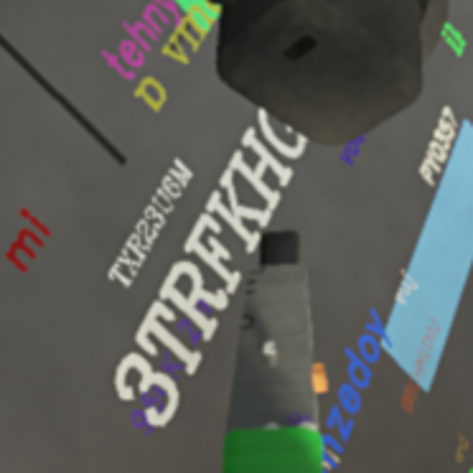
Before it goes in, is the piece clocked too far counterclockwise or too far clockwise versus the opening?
clockwise
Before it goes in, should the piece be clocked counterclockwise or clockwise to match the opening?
counterclockwise
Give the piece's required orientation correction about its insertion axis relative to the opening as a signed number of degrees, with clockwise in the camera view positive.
-39°
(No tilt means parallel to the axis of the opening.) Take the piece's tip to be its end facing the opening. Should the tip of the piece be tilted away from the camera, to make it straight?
No
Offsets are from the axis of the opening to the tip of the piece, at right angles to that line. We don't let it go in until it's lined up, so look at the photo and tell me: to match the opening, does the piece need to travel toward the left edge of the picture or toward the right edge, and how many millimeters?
Toward the right edge, 1.5 mm
